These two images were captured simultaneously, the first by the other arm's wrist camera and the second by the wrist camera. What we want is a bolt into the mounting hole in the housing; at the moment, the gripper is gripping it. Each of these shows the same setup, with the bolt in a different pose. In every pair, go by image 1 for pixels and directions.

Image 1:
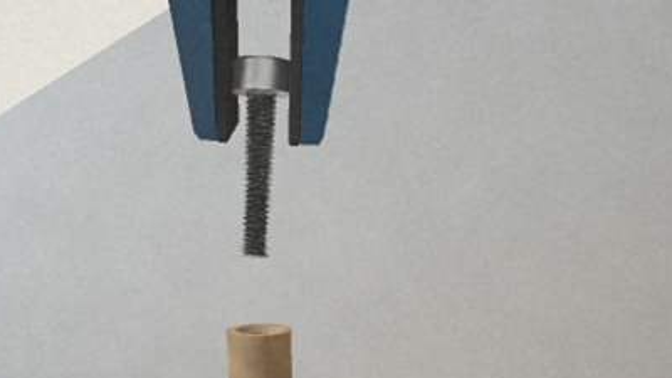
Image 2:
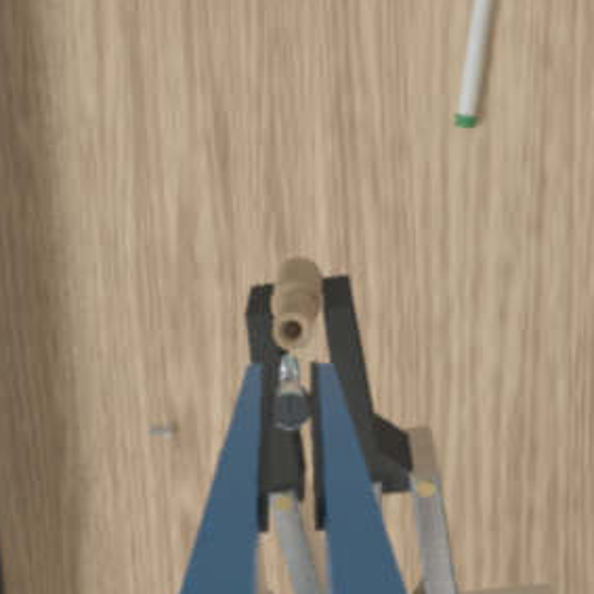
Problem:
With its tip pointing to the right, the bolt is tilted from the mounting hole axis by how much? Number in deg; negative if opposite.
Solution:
-4.2

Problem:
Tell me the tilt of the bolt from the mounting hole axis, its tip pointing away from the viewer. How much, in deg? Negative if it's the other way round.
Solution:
-4.7

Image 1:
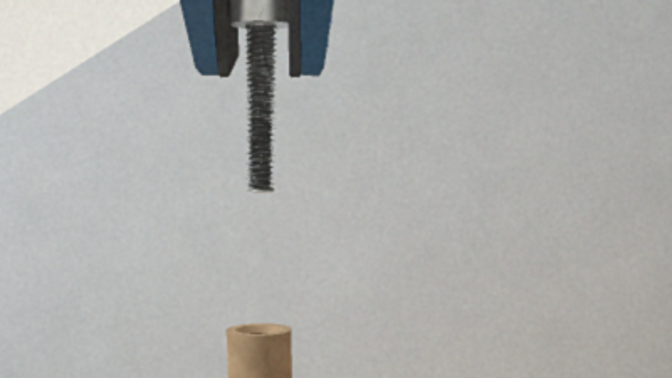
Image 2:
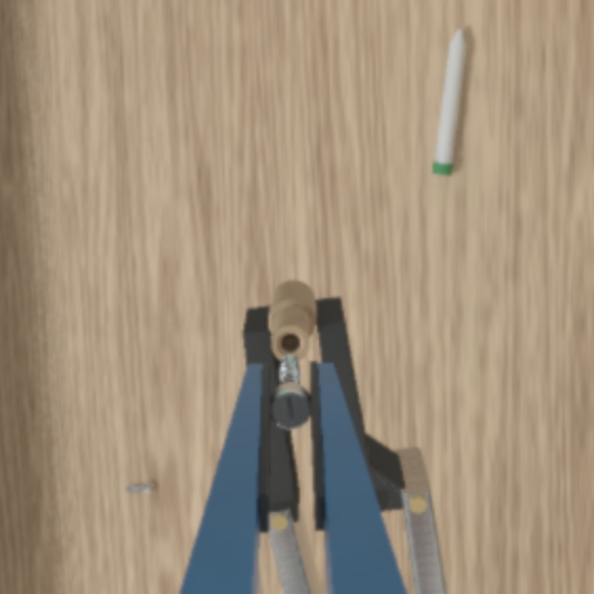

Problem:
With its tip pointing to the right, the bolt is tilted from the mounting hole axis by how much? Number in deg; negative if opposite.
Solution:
-1.7

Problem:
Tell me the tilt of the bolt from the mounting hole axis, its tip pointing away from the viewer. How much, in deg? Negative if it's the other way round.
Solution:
-0.4

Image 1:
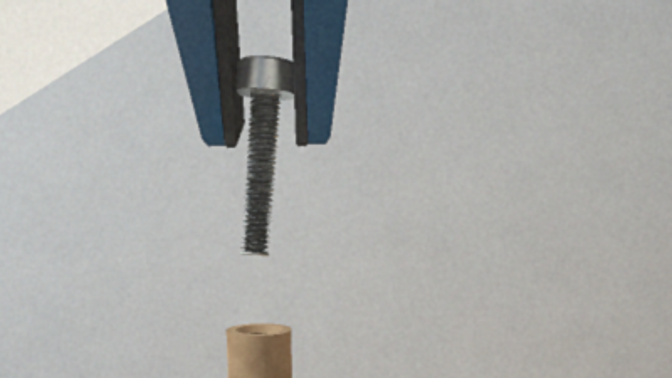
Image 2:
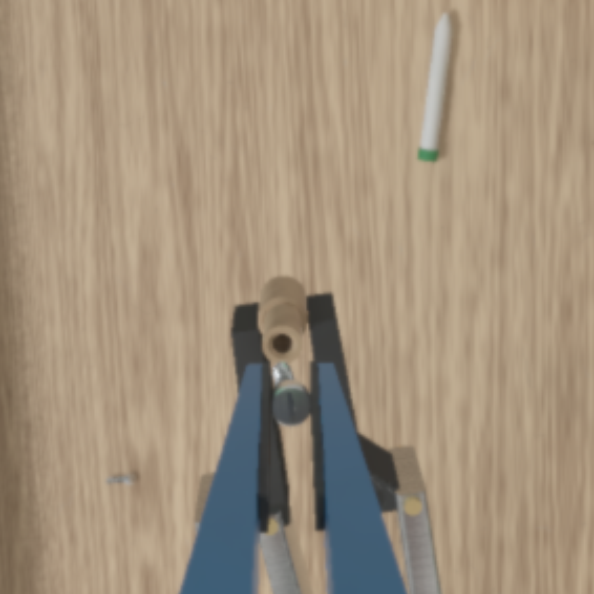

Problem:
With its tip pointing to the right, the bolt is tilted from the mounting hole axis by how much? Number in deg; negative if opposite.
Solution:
-5.5

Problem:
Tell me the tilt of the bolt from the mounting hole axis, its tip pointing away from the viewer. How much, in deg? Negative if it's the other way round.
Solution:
-6.8

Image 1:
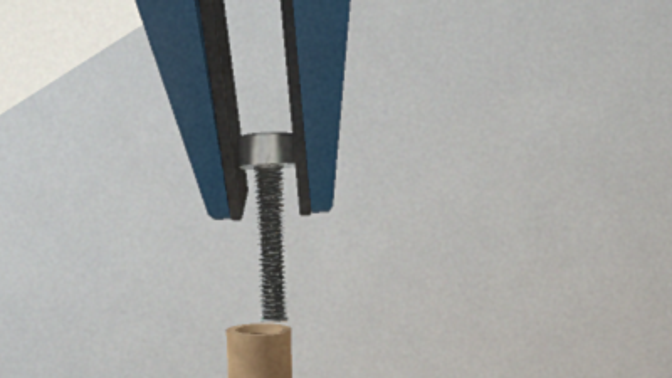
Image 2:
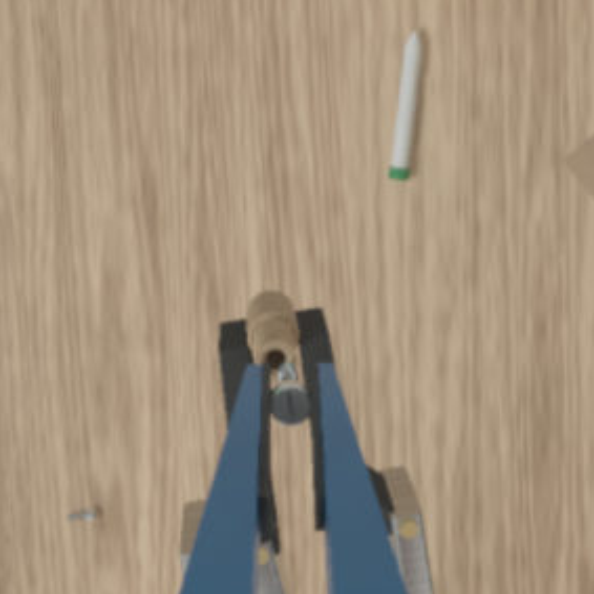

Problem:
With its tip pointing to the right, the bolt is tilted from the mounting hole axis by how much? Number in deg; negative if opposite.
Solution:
1.0

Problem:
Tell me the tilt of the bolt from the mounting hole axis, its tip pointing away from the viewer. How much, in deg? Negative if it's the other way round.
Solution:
-6.3

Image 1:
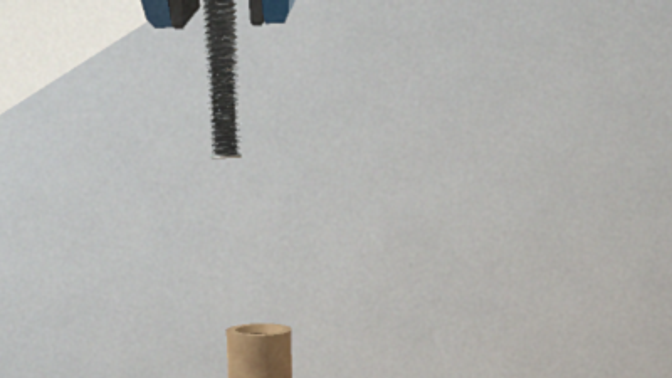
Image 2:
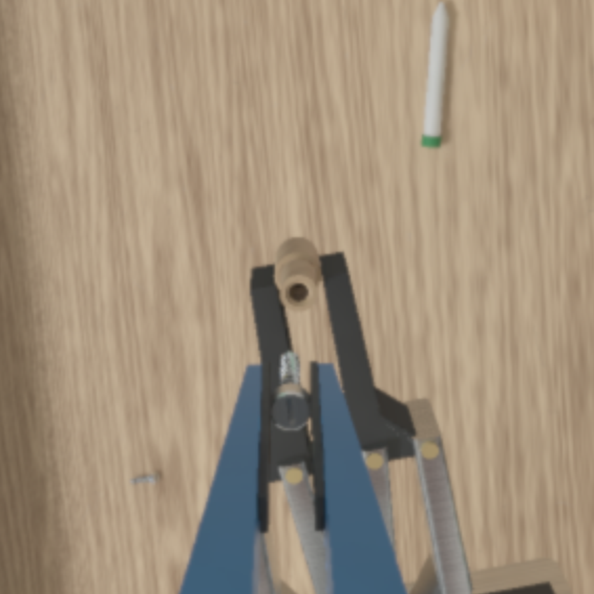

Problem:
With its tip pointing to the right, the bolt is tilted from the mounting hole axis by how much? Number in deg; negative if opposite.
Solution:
0.4

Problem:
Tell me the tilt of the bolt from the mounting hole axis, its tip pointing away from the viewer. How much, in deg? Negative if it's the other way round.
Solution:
1.7

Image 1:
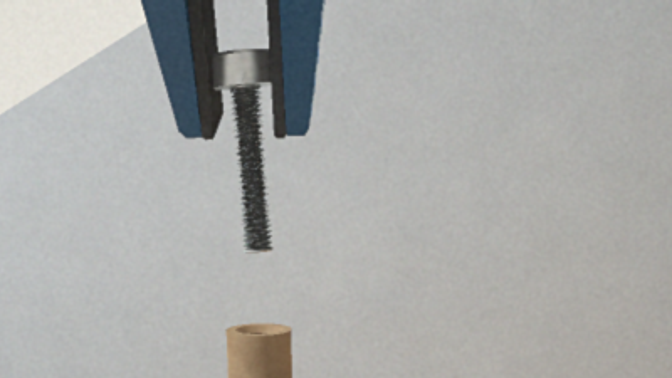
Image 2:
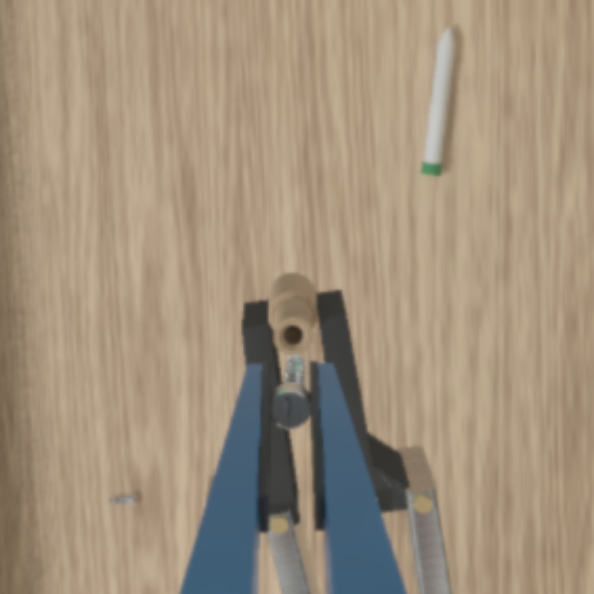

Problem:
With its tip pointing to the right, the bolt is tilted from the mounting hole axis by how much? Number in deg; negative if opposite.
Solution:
3.5

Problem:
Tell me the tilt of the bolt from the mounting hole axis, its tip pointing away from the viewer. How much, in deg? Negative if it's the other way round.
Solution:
-0.6
